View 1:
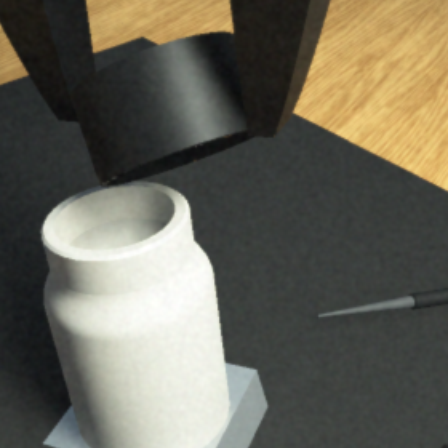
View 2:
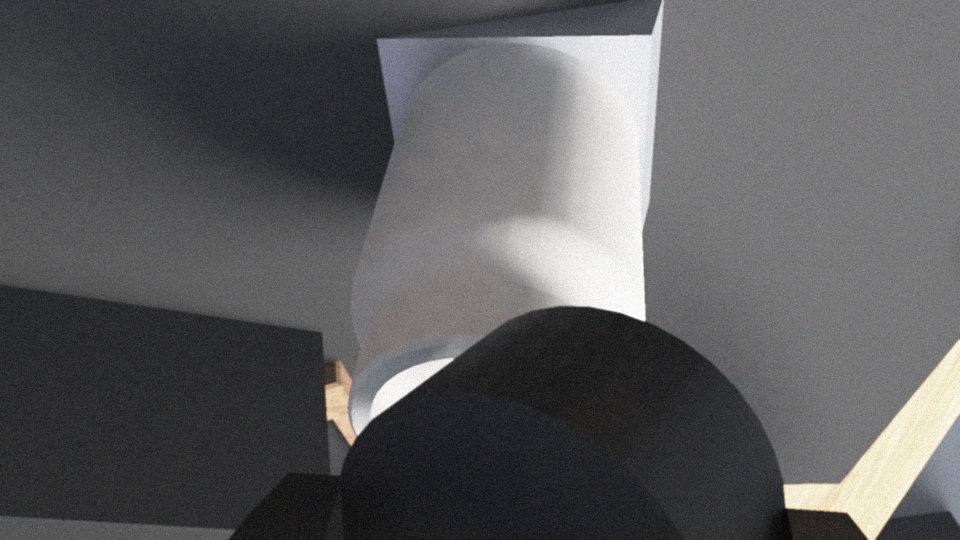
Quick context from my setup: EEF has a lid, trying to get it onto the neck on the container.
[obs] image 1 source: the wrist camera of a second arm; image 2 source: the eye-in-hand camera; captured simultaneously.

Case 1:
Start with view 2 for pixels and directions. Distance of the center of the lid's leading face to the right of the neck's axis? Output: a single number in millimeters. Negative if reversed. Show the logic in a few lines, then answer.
Leading end at (602, 473), neck at (481, 431)
Gap along the axis ≈ 15.5 mm
Pushed straight on, it lands at (602, 390)
Its miss has a component of 117.8 px to the right
Scale that way ≈ 6.04 px/mm
Offset = 117.8 / 6.04 = 19.5 mm
Answer: 19.5
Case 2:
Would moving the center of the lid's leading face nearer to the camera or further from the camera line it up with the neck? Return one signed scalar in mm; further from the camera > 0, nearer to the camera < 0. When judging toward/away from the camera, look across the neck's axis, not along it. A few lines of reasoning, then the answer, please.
View 2: leading end at (602, 473), neck at (481, 431)
View 1: leading end at (183, 158), neck at (114, 215)
Let g be the gap along the axis, d the offset away from view 2's camera, and s the offset to the right in view 2
s ≈ 19.5 mm
In view 2 it looks 3.6 mm out along the axis: 0.81 g + 0.58 d - 0.05 s = 3.6
In view 1 it looks 12.8 mm out along the axis: 0.87 g - 0.38 d - 0.31 s = 12.8
Solving: g = 15.6 mm, d = -13.9 mm
Answer: 13.9
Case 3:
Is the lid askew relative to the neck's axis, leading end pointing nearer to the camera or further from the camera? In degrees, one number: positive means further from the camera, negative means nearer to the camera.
21
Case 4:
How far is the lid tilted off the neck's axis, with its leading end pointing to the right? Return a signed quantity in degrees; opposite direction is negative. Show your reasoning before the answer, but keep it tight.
Leading end at (602, 473)
10 mm back along its center line: (572, 509)
If it were straight, that would be at (601, 534)
The difference has a component of 31.0 px to the left
At about 7.27 px/mm, that's 31.0 / 7.27 = 4.3 mm
Its back end leans asin(4.3 / 10) = 25° that way, so its leading end points to the right
Answer: 25
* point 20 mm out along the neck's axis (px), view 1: (102, 158)
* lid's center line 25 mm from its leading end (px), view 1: (156, 80)
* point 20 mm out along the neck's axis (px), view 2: (467, 536)
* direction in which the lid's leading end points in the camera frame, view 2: [0.51, -0.32, 0.80]
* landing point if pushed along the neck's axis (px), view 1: (189, 203)
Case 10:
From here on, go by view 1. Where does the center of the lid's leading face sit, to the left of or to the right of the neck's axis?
right
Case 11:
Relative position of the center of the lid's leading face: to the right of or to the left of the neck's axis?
right
